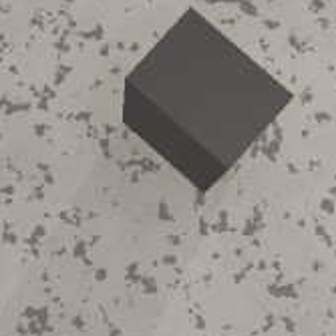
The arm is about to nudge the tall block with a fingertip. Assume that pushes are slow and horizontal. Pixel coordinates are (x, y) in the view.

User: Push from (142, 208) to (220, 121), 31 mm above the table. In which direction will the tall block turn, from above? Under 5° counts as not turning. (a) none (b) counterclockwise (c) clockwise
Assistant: b
